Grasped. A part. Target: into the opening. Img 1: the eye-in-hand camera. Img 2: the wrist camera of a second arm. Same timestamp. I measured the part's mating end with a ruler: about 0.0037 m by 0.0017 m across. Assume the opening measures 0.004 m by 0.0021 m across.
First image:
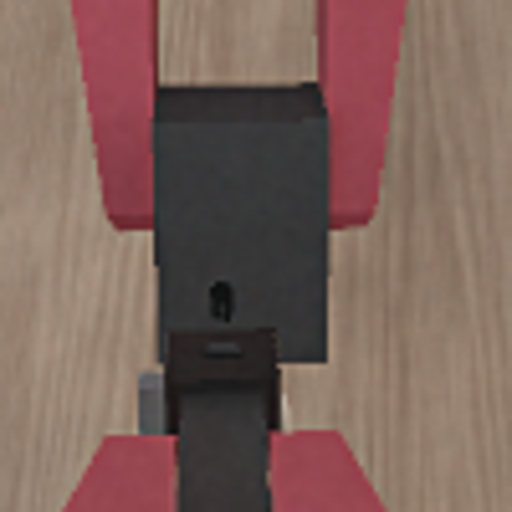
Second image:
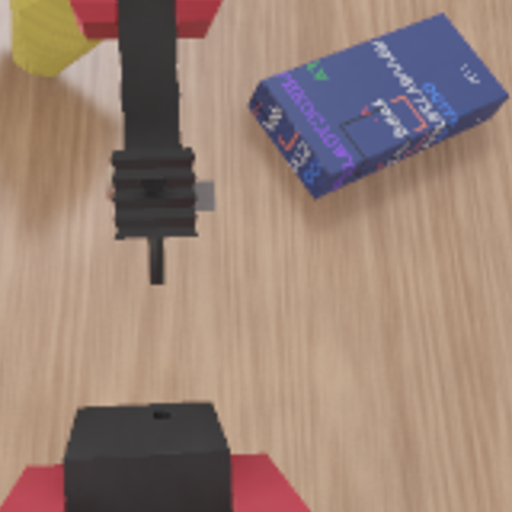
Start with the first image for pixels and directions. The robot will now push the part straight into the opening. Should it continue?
Yes. It's lined up and straight, so guide it straight in.
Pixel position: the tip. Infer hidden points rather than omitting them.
[222, 363]
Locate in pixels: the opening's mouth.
[221, 302]
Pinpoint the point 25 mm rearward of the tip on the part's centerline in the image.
[223, 500]
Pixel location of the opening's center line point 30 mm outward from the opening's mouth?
[222, 440]
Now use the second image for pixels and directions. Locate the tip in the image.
[157, 283]
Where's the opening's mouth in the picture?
[163, 414]
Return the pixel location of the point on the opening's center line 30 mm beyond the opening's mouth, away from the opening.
[151, 146]
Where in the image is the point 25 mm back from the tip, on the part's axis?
[147, 53]
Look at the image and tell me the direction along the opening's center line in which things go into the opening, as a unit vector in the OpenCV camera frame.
[0.03, 0.99, 0.13]
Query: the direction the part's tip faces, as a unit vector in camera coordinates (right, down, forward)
[0.03, 0.99, 0.13]
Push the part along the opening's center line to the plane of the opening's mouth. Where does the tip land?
[163, 414]
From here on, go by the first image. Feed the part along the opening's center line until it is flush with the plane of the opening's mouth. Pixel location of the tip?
[221, 302]
